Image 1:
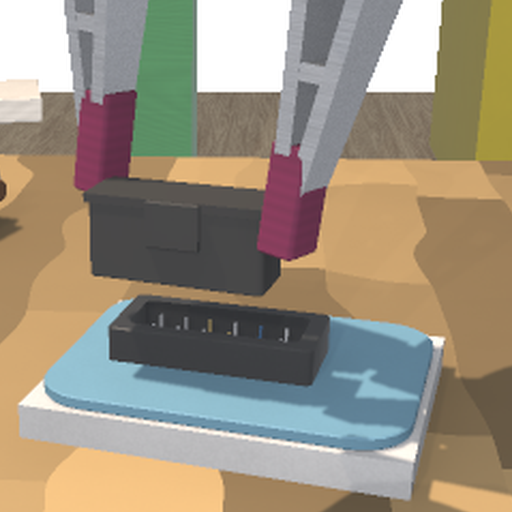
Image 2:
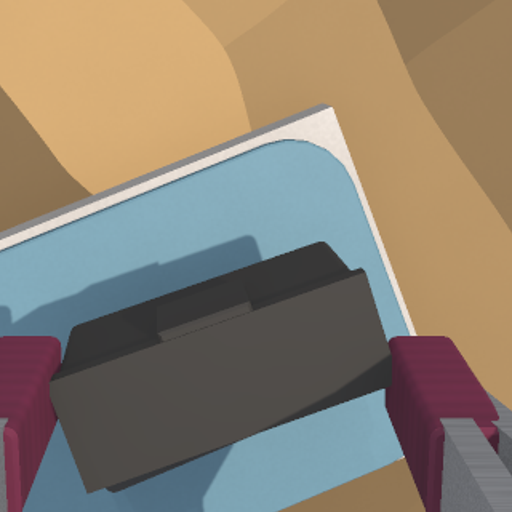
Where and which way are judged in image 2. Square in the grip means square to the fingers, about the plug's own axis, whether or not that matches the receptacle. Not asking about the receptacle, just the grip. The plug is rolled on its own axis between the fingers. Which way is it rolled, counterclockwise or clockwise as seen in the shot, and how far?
Counterclockwise, 18°
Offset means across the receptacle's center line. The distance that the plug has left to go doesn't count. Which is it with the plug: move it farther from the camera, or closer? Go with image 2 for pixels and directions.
Move it farther from the camera, 15.3 mm.
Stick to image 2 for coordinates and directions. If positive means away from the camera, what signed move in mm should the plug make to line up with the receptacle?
+15.3 mm
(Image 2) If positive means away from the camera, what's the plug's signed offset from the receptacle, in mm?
-15.3 mm
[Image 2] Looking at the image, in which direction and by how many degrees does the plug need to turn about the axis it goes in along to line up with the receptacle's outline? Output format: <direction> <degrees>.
counterclockwise 3
